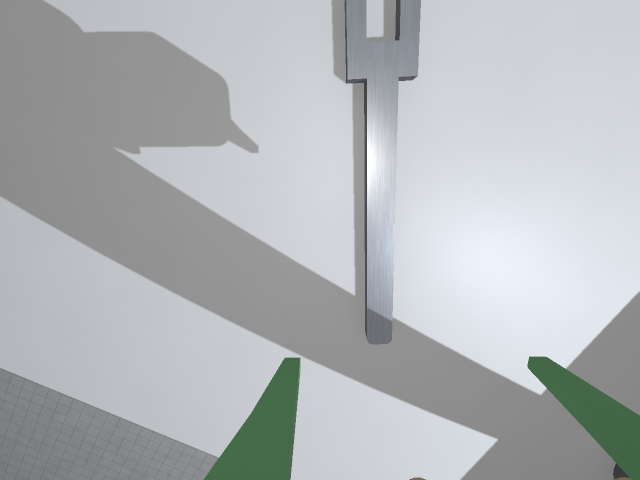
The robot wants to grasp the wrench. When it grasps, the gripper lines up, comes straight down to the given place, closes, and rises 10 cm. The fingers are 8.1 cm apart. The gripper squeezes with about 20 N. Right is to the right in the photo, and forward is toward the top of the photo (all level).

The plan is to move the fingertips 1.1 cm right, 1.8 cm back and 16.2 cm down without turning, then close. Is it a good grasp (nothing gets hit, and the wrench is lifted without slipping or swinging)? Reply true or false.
false

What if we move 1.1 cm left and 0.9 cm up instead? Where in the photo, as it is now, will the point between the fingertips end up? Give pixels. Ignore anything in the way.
(388, 379)
